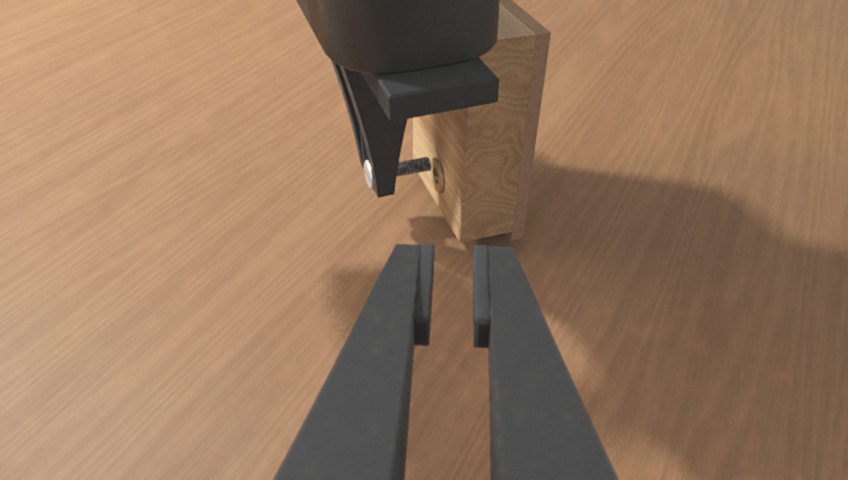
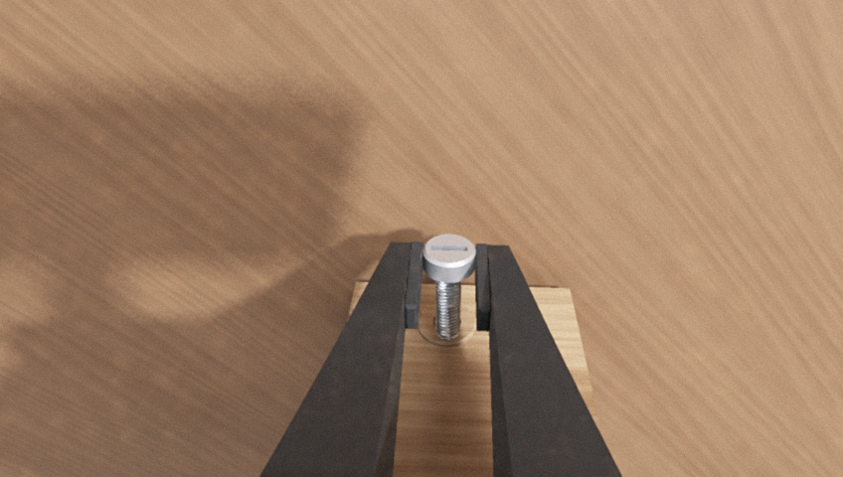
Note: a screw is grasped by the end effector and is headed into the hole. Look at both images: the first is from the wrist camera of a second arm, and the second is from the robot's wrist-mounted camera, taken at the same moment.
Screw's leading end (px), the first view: (429, 163)
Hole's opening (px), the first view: (435, 175)
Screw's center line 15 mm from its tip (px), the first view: (385, 171)
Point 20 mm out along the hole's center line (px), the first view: (378, 186)
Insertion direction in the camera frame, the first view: [0.95, -0.20, 0.26]
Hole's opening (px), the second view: (446, 321)
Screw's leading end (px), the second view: (447, 331)
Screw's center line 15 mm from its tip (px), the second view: (448, 273)
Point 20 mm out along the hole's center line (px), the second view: (449, 245)
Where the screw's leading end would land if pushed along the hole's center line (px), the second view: (447, 339)
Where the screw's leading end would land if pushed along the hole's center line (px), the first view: (435, 162)
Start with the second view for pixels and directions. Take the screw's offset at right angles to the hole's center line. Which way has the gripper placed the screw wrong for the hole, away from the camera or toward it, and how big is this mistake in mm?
Toward the camera, 5.1 mm.
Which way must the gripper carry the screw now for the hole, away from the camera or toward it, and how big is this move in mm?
Away from the camera, 5.1 mm.
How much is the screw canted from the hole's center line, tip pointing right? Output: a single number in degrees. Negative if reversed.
0.4
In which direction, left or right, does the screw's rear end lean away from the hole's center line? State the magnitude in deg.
Left, 0.4°
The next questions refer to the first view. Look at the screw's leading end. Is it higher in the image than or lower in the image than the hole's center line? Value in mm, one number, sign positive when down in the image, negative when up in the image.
-4.2
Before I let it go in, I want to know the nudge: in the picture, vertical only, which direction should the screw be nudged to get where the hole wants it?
Down
